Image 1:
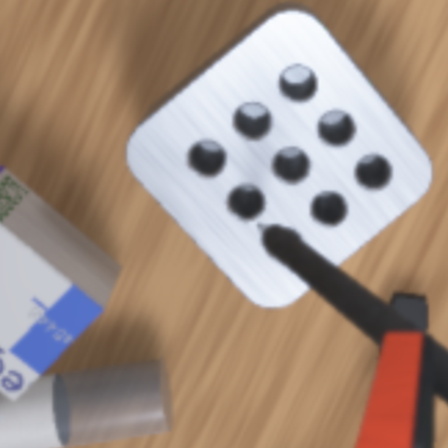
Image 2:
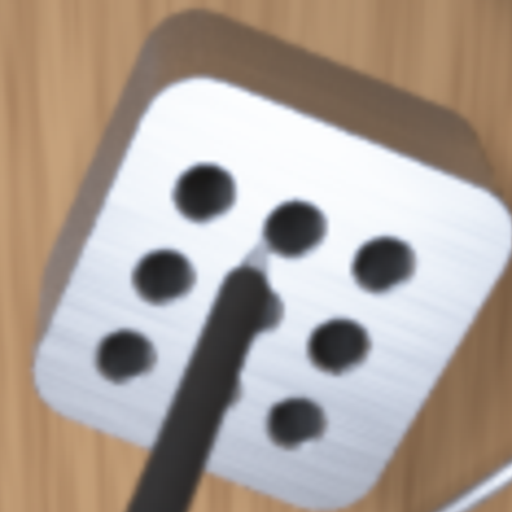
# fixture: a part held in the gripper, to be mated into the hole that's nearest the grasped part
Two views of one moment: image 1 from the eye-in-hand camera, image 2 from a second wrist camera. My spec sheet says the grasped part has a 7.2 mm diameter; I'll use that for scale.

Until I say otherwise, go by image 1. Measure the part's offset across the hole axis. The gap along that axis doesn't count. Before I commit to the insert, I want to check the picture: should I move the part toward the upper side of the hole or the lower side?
Move it toward the upper side in the picture.
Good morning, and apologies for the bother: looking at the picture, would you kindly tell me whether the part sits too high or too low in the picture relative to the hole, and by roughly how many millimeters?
Too low, by 4.1 mm
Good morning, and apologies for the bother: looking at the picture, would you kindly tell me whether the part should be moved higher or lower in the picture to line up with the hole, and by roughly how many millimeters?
Higher, by 4.1 mm
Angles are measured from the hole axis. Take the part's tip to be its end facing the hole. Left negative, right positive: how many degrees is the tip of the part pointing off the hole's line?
-16°
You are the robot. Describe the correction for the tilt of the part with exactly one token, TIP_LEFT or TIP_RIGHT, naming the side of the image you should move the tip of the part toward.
TIP_RIGHT
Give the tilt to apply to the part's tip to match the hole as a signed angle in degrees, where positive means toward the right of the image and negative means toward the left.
+16°
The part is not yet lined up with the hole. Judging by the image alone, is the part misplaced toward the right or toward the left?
Toward the right
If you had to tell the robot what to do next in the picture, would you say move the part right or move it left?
I'd say move it left.
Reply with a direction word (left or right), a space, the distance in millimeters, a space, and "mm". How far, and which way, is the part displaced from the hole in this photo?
right 2.7 mm
